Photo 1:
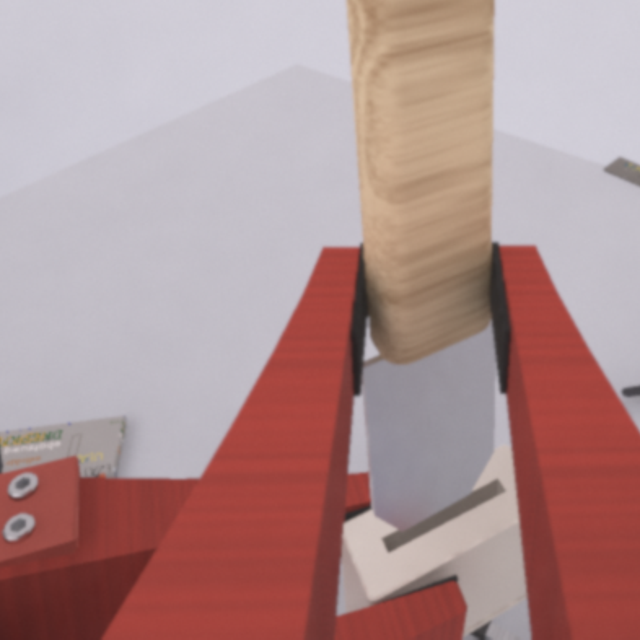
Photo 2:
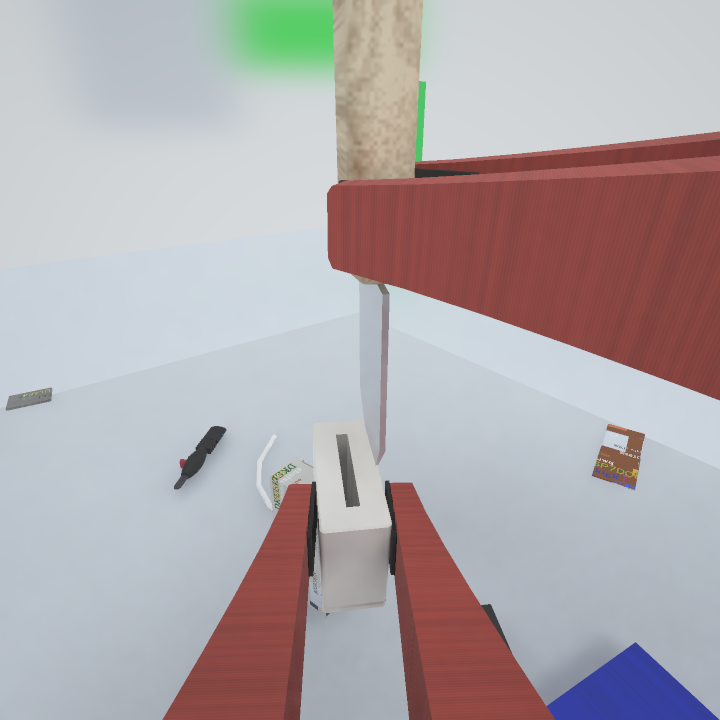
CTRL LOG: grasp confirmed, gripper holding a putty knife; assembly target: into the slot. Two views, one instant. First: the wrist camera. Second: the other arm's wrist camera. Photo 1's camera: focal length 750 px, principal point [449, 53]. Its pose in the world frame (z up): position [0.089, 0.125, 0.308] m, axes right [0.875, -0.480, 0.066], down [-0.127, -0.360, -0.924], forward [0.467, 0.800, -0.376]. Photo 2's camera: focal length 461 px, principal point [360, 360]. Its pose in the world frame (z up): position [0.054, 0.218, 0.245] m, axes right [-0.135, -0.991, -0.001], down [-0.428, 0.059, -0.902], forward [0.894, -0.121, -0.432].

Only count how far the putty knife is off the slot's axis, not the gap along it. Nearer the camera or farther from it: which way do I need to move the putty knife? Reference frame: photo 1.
Farther from it.
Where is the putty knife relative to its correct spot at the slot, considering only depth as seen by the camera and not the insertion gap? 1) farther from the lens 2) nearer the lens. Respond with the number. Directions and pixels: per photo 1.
2
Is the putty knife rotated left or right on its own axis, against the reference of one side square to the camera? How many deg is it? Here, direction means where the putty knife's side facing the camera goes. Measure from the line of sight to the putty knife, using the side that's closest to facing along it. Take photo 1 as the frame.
Right, 27.6°
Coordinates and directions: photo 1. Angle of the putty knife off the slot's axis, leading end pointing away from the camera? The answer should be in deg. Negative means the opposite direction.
-1.0
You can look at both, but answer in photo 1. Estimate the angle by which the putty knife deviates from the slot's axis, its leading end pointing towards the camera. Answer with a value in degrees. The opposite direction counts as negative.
1.0
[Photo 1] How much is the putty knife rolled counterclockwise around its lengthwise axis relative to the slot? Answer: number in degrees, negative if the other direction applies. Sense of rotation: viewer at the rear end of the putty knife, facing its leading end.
1.4
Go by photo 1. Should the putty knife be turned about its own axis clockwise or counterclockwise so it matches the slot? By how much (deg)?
Clockwise, 1.4°
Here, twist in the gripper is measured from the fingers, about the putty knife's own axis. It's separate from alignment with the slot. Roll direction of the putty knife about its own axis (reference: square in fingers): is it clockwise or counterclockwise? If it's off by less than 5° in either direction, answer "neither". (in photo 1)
Counterclockwise
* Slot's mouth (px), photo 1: [445, 514]
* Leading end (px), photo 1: [436, 511]
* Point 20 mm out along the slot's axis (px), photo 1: [447, 441]
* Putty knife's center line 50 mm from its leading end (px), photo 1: [429, 287]
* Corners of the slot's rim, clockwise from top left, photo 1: [381, 538], [497, 478], [506, 491], [388, 553]
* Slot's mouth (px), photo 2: [346, 466]
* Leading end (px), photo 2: [371, 443]
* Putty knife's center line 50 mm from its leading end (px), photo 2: [372, 216]
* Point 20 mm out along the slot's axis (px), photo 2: [347, 398]
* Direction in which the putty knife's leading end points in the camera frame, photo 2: [0.01, 0.86, 0.50]
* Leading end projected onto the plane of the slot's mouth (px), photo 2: [369, 479]
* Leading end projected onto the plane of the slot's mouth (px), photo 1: [435, 548]
